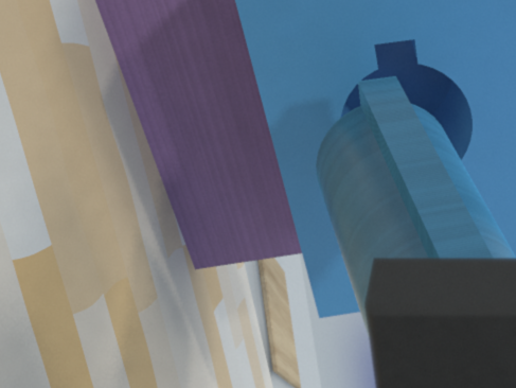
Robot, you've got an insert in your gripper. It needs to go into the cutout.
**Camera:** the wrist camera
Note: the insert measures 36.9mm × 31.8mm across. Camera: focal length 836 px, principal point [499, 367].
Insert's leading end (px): [384, 165]
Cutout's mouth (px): [407, 128]
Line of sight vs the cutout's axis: 25.1°
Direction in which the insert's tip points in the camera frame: [-0.32, -0.67, 0.67]
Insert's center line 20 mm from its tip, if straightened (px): [391, 208]
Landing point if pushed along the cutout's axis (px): [379, 130]
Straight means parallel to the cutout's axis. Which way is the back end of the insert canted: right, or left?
It's canted right.
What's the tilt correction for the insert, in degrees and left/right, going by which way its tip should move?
8.0° right
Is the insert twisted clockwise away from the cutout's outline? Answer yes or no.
Yes
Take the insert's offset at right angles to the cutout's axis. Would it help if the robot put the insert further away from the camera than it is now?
Yes
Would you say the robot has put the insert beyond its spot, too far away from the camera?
No
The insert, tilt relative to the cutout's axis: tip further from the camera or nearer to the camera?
Nearer
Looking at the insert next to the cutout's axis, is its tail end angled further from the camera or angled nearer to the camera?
Further
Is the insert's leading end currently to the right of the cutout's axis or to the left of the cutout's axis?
Left
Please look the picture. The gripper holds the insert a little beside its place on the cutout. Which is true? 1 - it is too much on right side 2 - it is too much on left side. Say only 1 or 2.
2
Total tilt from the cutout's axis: 9.1°
